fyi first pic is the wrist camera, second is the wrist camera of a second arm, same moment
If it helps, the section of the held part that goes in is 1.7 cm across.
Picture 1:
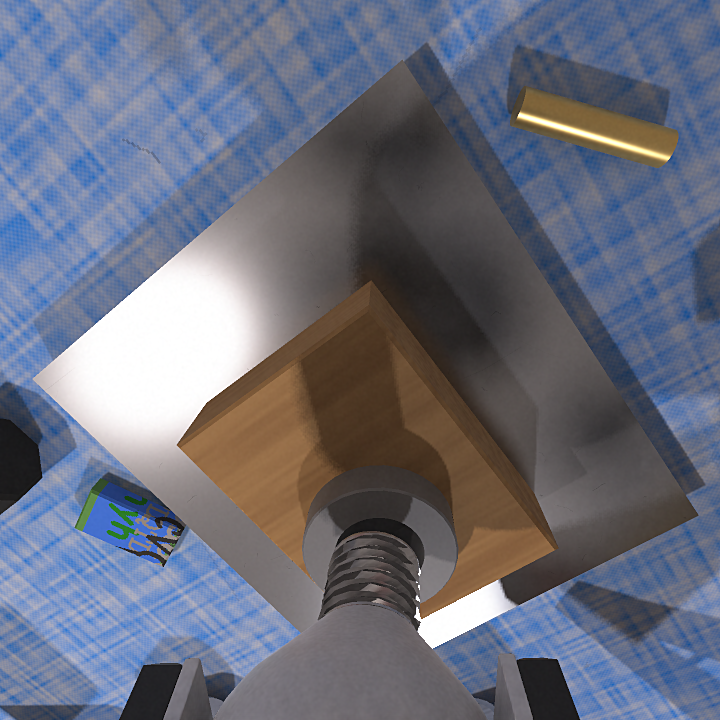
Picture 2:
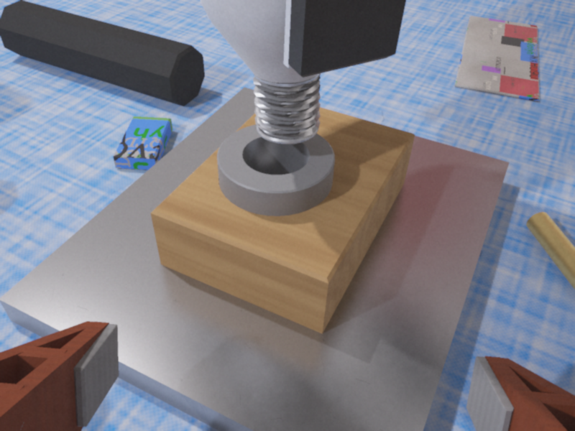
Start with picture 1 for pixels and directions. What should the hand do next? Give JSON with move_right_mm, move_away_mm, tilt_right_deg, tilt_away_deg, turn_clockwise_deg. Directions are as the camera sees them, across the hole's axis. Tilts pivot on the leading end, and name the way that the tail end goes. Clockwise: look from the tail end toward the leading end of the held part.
{"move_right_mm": 0.9, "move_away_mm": 3.7, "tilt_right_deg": 3, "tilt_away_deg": -1, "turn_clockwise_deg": 0}
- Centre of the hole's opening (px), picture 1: (379, 554)
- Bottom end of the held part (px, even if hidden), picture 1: (375, 564)
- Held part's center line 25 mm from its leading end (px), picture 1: (361, 695)
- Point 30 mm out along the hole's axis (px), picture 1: (378, 700)
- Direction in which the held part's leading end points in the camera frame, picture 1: [0.10, -0.38, 0.92]
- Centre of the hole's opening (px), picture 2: (276, 154)
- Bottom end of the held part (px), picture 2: (287, 128)
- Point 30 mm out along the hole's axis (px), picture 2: (277, 47)
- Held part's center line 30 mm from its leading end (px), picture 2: (285, 12)
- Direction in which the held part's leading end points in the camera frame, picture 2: [0.02, 0.77, 0.64]
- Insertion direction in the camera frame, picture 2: [-0.03, 0.73, 0.68]
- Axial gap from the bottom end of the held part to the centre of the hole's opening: 6.6 mm
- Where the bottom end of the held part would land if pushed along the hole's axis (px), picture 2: (287, 149)
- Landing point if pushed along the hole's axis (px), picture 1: (375, 539)
